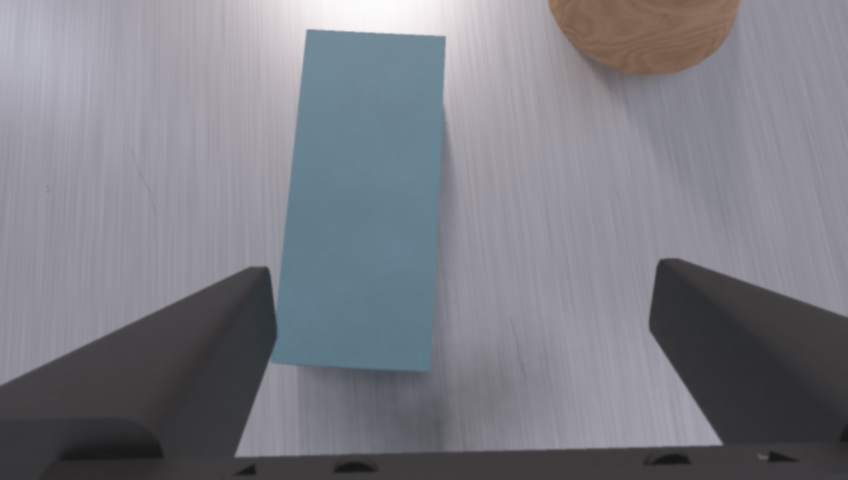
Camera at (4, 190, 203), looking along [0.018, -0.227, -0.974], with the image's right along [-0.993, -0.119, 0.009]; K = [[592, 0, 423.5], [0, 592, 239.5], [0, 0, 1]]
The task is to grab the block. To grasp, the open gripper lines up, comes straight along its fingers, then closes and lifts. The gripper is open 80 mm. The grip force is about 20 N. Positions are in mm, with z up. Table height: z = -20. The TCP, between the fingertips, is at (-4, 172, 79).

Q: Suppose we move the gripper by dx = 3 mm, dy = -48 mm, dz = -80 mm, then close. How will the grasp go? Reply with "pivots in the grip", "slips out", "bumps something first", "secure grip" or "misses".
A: bumps something first

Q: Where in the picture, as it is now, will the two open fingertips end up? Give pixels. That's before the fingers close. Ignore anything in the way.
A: (341, 196) and (563, 192)

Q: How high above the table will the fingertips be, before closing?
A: 19 mm
